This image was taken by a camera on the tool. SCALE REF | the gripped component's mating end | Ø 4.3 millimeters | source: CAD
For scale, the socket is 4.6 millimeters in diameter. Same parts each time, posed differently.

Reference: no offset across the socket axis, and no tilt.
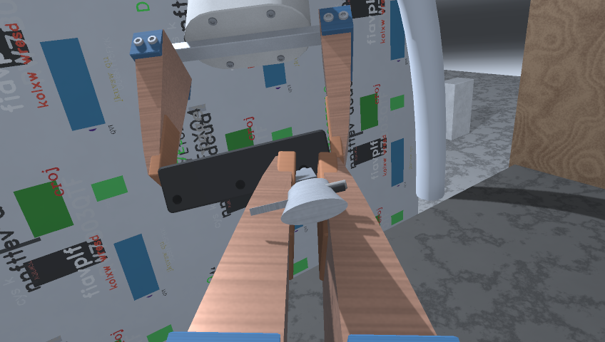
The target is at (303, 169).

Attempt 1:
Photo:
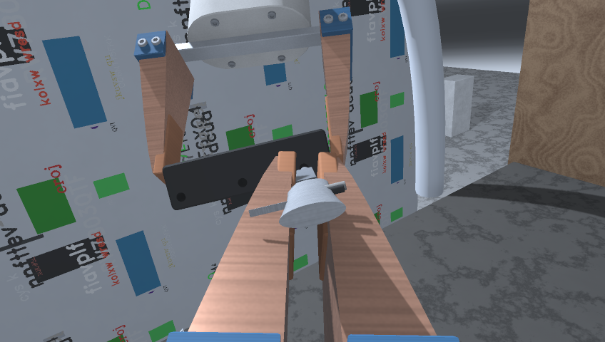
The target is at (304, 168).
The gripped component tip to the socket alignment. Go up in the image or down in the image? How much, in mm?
Down, 0.1 mm
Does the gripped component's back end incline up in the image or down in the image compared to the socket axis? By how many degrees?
0°
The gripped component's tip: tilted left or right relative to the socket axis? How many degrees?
0°
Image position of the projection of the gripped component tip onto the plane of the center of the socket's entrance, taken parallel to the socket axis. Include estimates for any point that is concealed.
(304, 167)

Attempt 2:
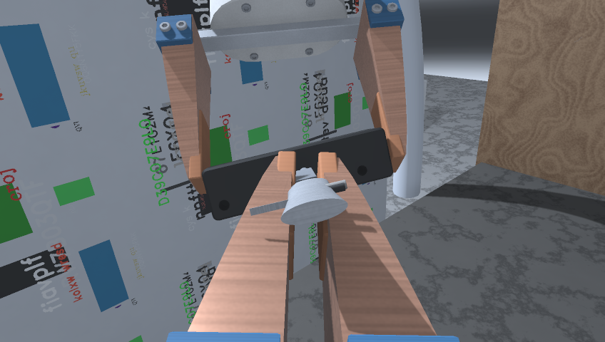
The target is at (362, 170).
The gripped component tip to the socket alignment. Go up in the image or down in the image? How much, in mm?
Up, 0.4 mm
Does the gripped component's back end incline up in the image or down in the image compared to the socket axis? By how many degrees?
0°
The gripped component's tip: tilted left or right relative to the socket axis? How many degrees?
Right, 7°
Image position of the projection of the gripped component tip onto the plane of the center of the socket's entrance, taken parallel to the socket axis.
(303, 172)

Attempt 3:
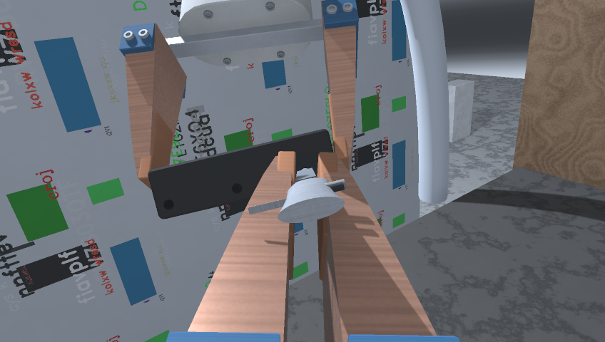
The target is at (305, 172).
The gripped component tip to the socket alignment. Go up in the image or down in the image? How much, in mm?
Down, 0.1 mm
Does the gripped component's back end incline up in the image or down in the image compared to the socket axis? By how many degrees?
0°
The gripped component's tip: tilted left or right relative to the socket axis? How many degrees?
Right, 1°
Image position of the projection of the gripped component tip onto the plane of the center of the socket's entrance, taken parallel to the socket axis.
(305, 172)

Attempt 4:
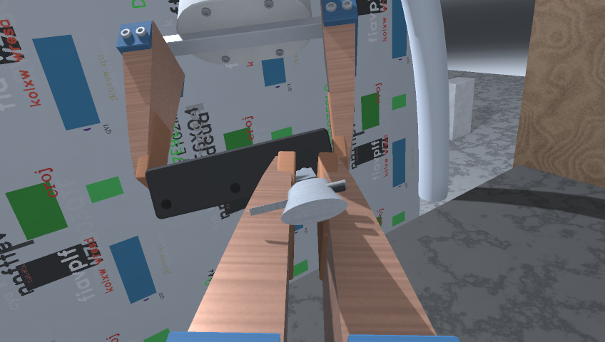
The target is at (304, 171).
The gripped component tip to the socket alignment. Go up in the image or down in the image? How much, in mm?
0.0 mm
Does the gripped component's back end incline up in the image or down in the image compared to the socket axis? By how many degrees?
0°
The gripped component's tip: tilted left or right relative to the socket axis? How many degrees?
0°
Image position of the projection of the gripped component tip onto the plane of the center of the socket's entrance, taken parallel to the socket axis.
(304, 171)

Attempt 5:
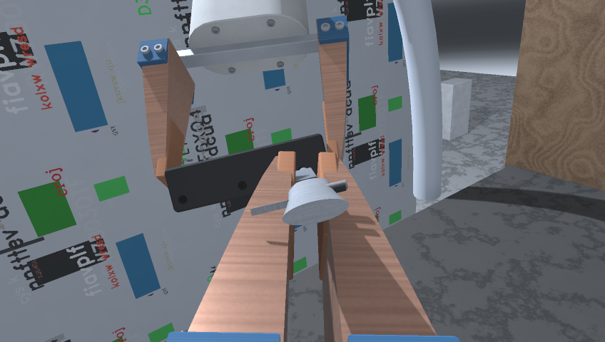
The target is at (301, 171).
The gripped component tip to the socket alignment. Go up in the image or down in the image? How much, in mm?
Down, 1.7 mm
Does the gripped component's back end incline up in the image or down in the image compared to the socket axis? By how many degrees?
0°
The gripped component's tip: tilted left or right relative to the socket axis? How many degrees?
0°
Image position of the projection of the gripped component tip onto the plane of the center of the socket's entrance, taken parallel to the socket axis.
(302, 168)

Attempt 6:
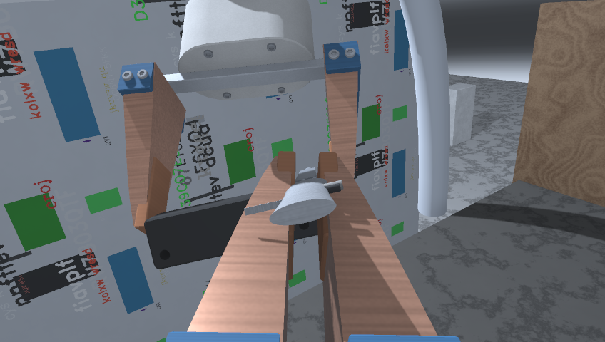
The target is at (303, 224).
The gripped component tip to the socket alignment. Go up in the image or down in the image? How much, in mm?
Down, 23.5 mm
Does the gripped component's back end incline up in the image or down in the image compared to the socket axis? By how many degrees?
0°
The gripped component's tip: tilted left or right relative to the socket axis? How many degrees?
Right, 2°
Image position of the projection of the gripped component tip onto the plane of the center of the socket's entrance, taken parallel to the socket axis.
(308, 172)

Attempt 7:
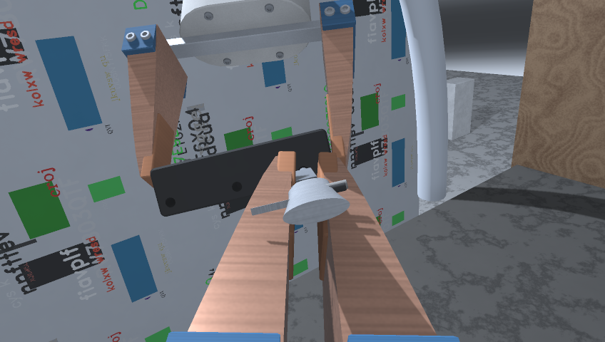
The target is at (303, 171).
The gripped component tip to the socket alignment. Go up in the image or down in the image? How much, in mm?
0.0 mm
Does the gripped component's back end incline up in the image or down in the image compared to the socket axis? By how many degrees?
0°
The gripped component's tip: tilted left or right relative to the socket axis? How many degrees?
0°
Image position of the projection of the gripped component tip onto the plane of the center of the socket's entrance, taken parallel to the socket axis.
(303, 171)
